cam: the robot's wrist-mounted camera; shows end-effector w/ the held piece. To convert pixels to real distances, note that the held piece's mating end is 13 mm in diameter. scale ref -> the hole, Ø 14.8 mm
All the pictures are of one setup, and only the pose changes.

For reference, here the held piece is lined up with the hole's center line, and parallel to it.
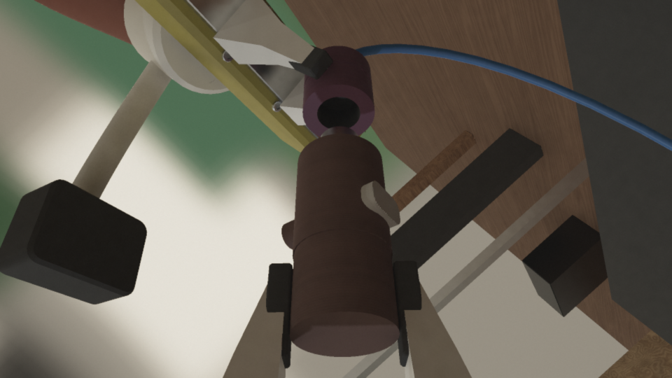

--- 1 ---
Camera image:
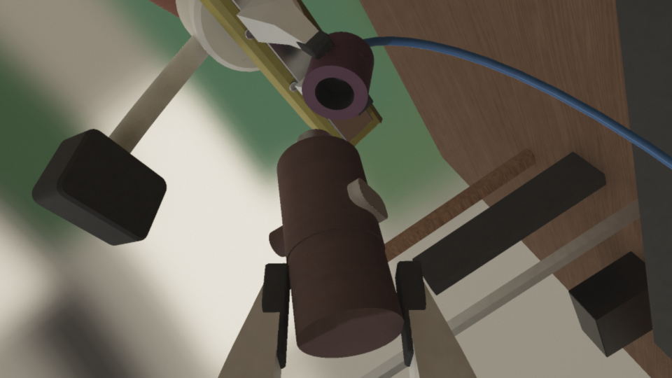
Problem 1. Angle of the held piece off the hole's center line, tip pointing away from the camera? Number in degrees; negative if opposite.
5
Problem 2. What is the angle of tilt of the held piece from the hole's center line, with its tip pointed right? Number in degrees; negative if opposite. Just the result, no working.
-18
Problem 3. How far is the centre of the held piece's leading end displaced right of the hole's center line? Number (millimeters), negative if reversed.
-2.3
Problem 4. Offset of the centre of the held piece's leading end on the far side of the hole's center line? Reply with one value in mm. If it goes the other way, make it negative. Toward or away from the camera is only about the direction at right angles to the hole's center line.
-2.1
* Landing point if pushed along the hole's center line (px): [329, 88]

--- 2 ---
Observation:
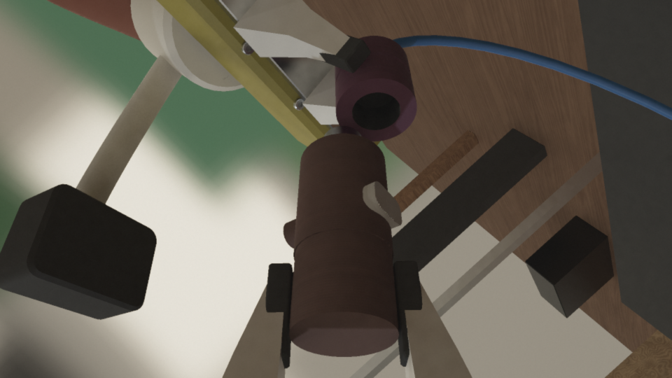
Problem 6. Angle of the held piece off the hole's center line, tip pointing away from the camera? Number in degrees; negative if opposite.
0
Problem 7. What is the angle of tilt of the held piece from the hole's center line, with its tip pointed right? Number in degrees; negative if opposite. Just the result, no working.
1
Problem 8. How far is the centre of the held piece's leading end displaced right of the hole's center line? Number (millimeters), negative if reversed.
-11.1
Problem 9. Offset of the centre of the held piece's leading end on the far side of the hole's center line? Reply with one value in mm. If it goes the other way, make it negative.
10.5
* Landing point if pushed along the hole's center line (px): [342, 139]

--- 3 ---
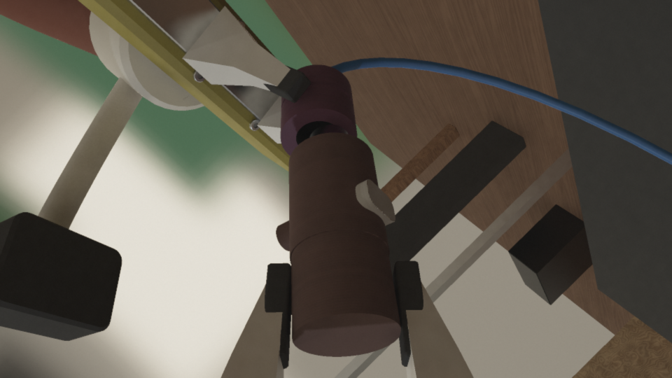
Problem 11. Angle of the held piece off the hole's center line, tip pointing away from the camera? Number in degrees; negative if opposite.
-1
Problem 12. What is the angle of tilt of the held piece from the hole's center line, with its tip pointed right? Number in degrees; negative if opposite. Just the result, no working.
-1
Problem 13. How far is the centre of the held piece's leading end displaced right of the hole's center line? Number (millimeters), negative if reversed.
3.3
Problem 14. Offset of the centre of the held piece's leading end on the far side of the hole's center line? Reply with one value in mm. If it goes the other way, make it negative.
0.1
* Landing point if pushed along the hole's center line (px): [329, 138]

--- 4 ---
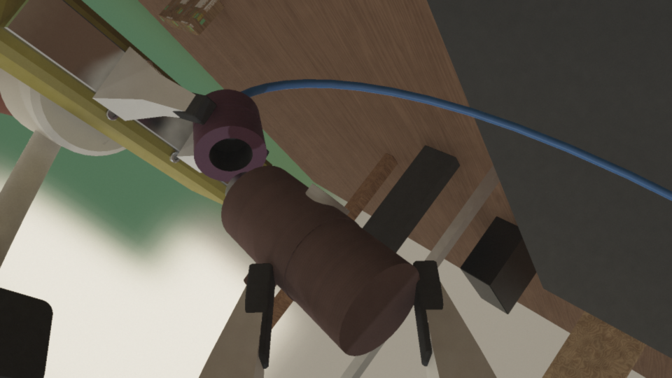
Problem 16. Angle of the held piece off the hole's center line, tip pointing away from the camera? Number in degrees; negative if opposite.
11
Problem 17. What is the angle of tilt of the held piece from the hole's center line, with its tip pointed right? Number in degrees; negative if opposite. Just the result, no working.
-25
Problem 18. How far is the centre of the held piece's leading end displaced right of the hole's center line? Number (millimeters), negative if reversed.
2.3
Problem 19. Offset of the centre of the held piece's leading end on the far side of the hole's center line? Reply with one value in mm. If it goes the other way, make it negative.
1.4
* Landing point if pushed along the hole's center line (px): [238, 157]

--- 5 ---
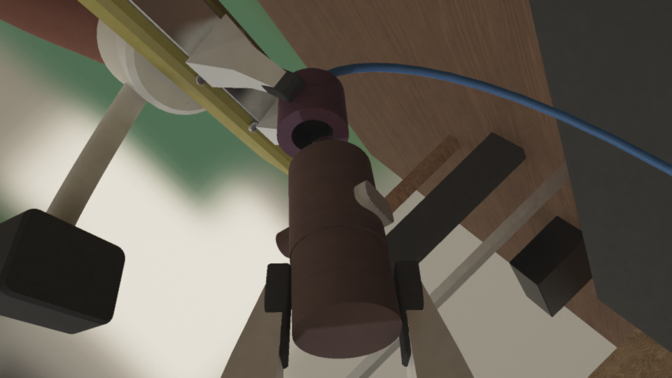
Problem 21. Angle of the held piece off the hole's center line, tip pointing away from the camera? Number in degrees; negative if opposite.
4
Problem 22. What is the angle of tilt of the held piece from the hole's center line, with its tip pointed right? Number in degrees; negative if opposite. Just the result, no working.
-2
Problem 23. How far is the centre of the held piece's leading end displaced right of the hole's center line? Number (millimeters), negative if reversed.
4.7
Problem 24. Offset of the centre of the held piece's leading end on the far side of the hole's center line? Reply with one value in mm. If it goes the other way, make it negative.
-0.5
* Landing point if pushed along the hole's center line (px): [326, 134]

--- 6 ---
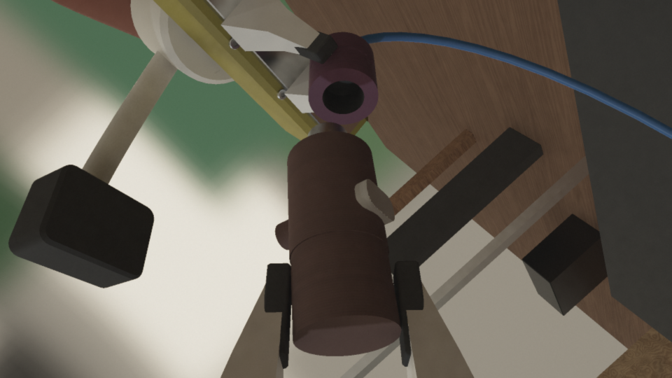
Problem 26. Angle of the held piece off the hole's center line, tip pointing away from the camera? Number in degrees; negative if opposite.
-3
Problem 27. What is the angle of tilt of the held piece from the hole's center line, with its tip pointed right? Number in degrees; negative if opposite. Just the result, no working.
-4
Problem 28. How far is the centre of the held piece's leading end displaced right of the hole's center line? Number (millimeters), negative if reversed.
-5.6
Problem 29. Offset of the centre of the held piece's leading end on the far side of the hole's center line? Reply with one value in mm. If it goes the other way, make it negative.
-1.5
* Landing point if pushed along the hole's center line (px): [327, 94]

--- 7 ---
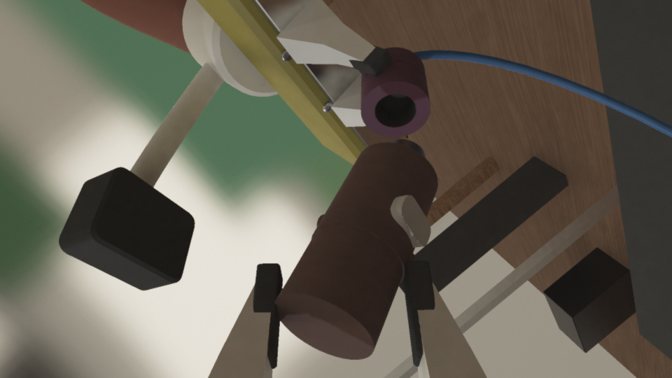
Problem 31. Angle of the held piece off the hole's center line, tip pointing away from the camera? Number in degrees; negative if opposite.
4
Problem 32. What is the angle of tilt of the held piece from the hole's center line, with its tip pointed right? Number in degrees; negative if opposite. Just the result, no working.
20
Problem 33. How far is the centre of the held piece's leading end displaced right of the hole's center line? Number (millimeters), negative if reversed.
2.6
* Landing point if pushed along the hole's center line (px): [402, 111]
